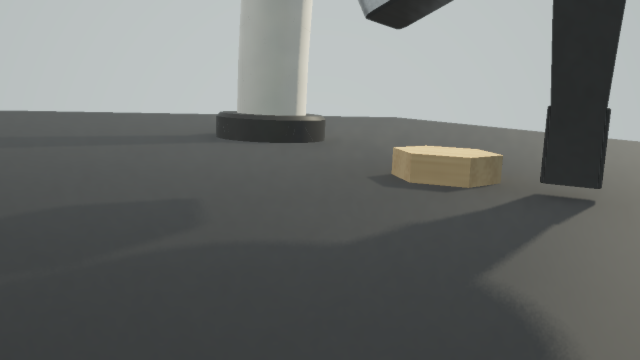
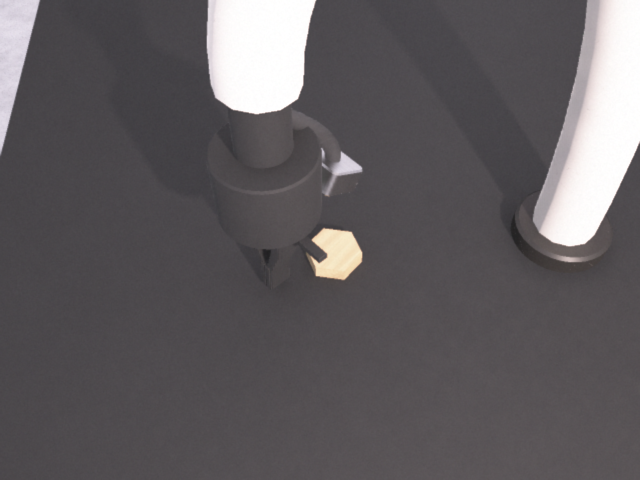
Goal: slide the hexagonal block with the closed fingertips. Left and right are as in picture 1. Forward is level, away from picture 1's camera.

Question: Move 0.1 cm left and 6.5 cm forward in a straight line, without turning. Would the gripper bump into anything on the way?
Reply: No.
